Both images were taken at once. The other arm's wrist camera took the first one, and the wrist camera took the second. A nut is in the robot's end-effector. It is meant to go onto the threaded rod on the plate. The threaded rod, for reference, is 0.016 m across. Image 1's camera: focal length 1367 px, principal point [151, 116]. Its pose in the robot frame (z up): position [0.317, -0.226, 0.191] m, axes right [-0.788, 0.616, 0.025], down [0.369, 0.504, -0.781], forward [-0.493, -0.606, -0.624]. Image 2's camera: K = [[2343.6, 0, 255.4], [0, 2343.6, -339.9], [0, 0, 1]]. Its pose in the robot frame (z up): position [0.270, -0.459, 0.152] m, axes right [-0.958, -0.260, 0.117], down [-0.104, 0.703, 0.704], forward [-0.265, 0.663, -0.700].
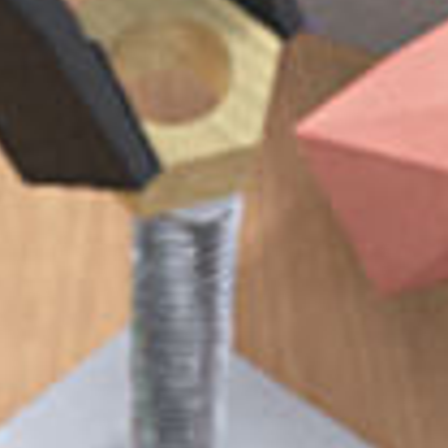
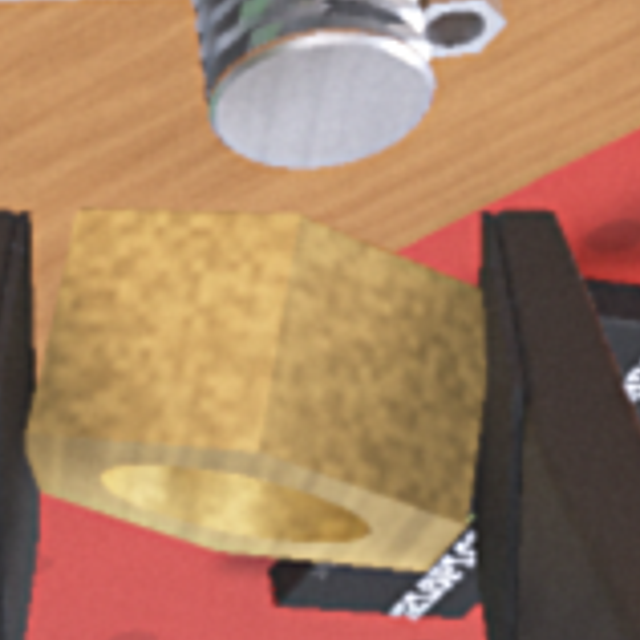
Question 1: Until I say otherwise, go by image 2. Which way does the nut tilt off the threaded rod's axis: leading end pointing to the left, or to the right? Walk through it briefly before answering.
Leading end at [275, 283]
10 mm back along its center line: [246, 444]
If it were straight, that would be at [296, 432]
The difference has a component of 51.8 px to the left
At about 16.65 px/mm, that's 51.8 / 16.65 = 3.1 mm
Its rear end leans asin(3.1 / 10) = 18° that way, so its leading end points to the right
Final answer: right
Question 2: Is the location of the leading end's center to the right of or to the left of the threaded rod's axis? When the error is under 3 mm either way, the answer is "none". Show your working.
Leading end at [275, 283], threaded rod at [322, 107]
Gap along the axis ≈ 13.3 mm
Pushed straight on, it lands at [250, 105]
Its miss has a component of 70.9 px to the left
Scale that way ≈ 14.95 px/mm
Offset = 70.9 / 14.95 = 4.7 mm
Final answer: left
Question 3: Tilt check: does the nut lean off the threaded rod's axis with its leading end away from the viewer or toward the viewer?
toward
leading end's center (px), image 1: [164, 122]
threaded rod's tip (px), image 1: [187, 182]
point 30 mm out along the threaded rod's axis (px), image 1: [197, 3]
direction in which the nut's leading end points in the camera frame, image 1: [-0.03, 0.50, 0.87]
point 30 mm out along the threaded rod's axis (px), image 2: [393, 539]
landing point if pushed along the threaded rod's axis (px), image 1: [161, 197]
